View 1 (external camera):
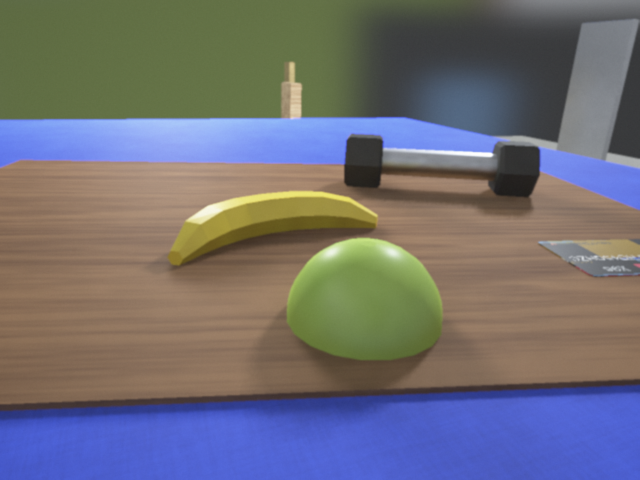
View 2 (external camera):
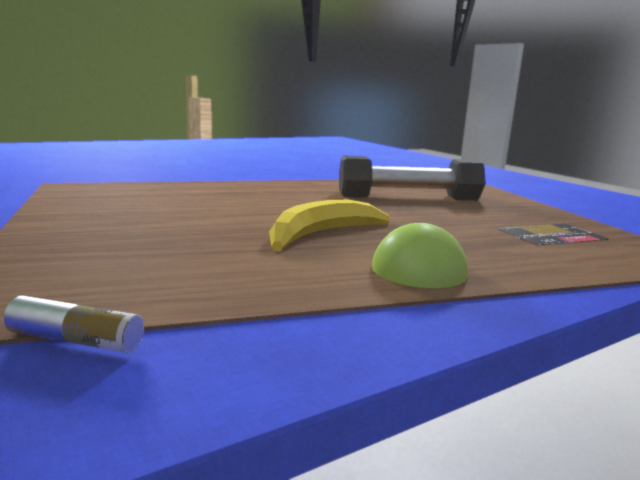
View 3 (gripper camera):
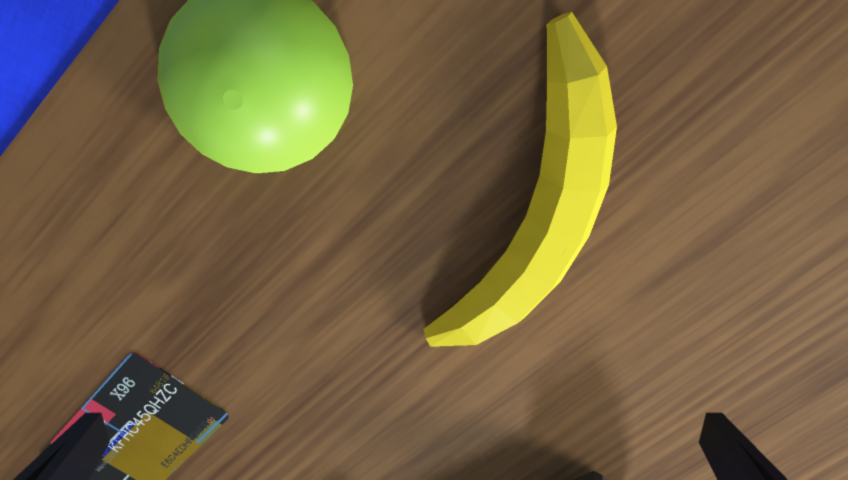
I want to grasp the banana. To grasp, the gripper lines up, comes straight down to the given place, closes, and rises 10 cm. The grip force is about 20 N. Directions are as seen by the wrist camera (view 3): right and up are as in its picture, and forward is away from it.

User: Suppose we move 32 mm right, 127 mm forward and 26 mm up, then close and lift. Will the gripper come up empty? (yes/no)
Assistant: yes

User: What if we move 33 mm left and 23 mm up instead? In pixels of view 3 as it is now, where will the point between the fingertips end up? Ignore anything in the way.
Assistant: (225, 300)

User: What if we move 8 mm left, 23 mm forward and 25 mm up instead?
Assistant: (370, 281)

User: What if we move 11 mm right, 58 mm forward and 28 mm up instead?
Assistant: (450, 261)

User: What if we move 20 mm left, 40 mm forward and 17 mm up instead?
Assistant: (329, 310)
